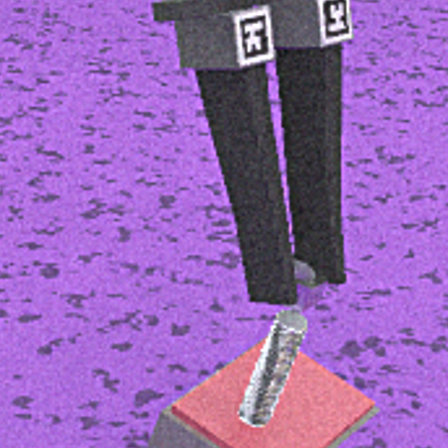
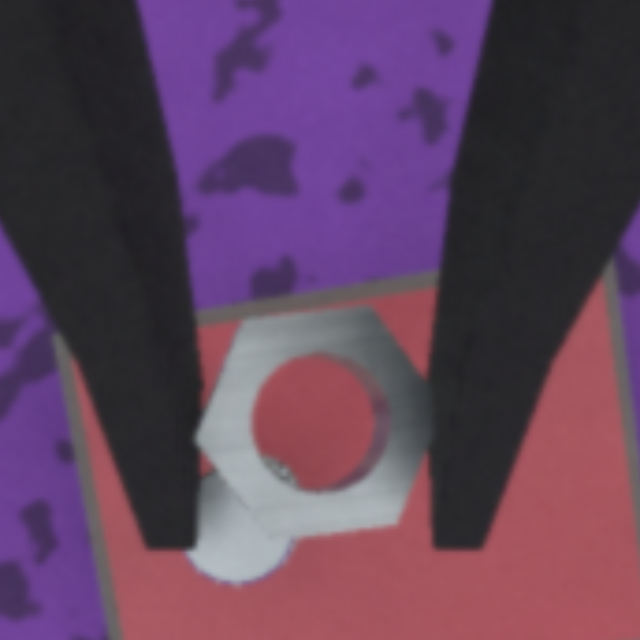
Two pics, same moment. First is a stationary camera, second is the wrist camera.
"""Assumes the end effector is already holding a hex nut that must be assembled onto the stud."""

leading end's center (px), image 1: x=287, y=293
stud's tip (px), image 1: x=292, y=320
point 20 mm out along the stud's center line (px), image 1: x=311, y=274
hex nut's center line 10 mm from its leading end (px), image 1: x=298, y=270
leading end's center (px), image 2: x=309, y=423
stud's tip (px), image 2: x=236, y=525
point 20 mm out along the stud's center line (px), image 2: x=222, y=542
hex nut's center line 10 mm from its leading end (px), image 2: x=321, y=423
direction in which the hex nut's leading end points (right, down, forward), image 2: [-0.11, -0.15, 0.98]
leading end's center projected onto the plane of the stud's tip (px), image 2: x=309, y=423
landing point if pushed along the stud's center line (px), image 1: x=285, y=297
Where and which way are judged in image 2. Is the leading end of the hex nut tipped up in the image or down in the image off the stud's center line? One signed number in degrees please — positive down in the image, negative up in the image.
0
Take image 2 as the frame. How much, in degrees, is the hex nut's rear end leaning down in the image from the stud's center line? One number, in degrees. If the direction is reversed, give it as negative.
0
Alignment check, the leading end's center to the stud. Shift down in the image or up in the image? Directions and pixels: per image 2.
down
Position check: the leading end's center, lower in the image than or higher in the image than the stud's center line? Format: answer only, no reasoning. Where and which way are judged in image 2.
higher
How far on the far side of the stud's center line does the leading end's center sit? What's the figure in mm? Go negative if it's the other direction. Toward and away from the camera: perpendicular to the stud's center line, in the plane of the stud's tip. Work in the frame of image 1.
11
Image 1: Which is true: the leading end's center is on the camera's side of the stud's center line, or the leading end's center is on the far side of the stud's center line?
far side
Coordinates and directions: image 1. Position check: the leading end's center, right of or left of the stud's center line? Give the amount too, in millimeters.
left, 5 mm
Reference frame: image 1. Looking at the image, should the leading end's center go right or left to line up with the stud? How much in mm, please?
right, 5 mm
